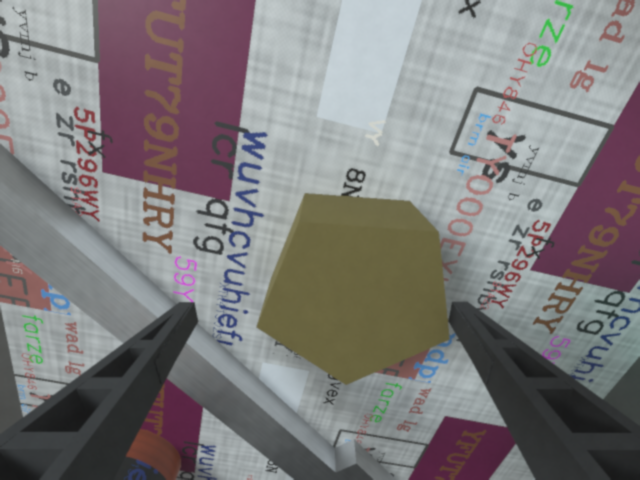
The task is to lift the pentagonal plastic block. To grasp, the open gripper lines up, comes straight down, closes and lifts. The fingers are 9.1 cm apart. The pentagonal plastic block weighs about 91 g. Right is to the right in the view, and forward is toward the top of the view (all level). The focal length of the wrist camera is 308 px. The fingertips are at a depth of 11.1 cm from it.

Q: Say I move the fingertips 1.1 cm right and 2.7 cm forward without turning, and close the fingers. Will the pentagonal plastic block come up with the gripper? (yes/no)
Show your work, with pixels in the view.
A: Open fingertips: [218, 244] and [498, 242]
Their height above the table: 2.7 cm
Way in: clear.
The fingers overlap it by 0.6 cm from their tips.
Width at the pads: 4.9 cm
Once gripped, the pads press on it about 20° from head-on.
Weight: about 91 g
Center of mass: [352, 281], 2.1 cm horizontally from the middle of where it's gripped
The pads can hold that.
Answer: yes
